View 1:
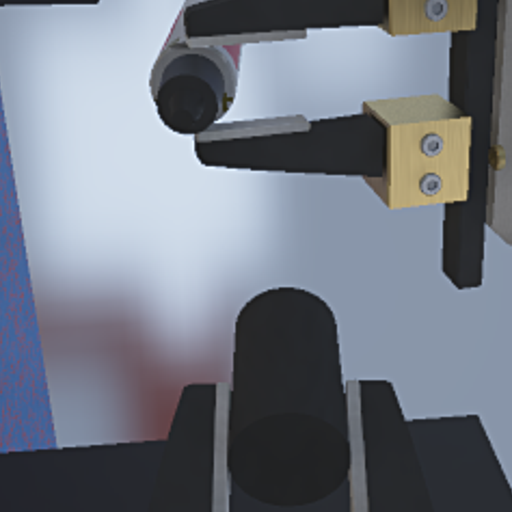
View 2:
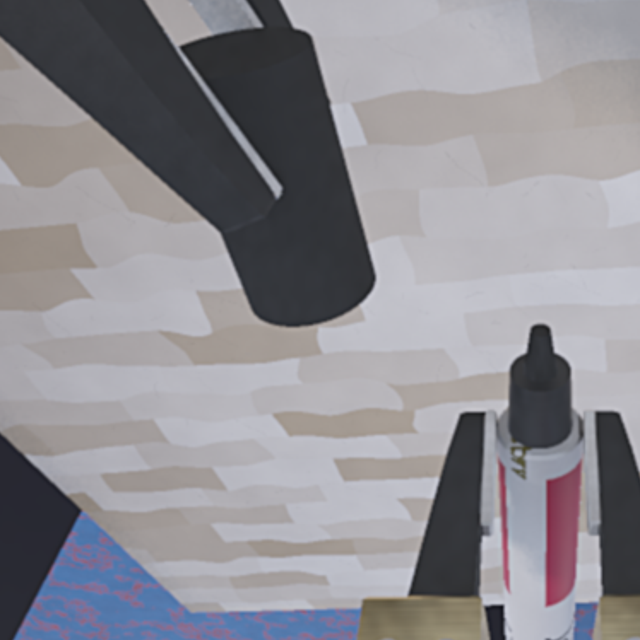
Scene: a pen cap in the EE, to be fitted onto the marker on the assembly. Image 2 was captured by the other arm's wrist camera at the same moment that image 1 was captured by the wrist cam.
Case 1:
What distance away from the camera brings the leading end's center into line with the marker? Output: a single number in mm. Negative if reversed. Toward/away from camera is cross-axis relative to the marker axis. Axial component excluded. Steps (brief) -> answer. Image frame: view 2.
View 2: leading end at (314, 290), marker at (540, 330)
View 1: leading end at (285, 329), marker at (182, 119)
Let g be the gap along the axis, d the offset away from view 2's camera, and s the offset to the right in view 2
s ≈ -32.0 mm
In view 2 it looks 5.2 mm out along the axis: 0.78 g + 0.61 d + 0.1 s = 5.2
In view 1 it looks 25.6 mm across the axis (right is positive): -0.86 d - 0.51 s = 25.6
Solving: g = 19.2 mm, d = -10.8 mm
Answer: 10.8
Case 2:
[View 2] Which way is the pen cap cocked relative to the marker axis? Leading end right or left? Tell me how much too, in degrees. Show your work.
Leading end at (314, 290)
30 mm back along its center line: (237, 62)
If it were straight, that would be at (262, 61)
The difference has a component of 25.2 px left
At about 9.76 px/mm, that's 25.2 / 9.76 = 2.6 mm
Its tail end leans asin(2.6 / 30) = 5° that way, so its leading end points right
Answer: Right, 5°
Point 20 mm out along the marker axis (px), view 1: (170, 158)
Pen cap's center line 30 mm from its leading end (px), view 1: (289, 455)
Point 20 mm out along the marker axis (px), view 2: (540, 224)
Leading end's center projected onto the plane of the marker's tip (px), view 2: (338, 396)
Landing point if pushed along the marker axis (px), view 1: (284, 277)
